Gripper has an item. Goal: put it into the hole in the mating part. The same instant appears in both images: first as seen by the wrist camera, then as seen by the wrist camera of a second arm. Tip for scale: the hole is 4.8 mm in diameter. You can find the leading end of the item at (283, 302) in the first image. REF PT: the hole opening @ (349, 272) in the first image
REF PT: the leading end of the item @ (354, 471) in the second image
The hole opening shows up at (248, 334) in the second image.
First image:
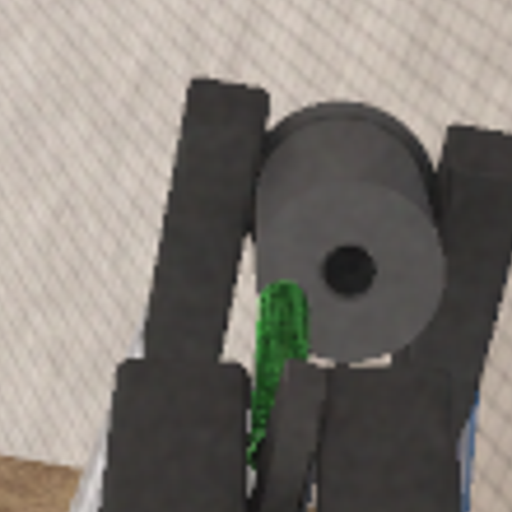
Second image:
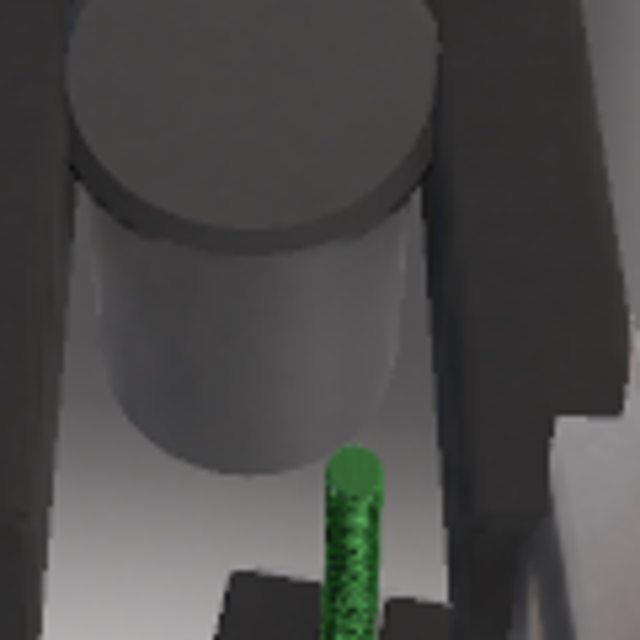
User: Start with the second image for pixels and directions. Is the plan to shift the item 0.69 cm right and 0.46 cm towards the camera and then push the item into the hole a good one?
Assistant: Not yet. That move goes the wrong way. Move the item 0.69 cm left and 0.46 cm towards the camera. Then guide it straight in.
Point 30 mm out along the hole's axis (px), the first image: (364, 385)
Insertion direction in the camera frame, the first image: [0.03, -0.21, 0.98]
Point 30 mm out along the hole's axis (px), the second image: (246, 555)
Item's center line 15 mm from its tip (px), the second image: (352, 564)
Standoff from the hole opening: 2.64 cm
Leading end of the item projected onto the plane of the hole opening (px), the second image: (369, 270)
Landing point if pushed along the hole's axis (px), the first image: (280, 213)
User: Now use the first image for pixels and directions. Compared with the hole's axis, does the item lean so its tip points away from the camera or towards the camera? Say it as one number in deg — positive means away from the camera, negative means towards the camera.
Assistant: +1
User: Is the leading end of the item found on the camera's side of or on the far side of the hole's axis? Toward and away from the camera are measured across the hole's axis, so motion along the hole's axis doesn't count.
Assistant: Camera's side
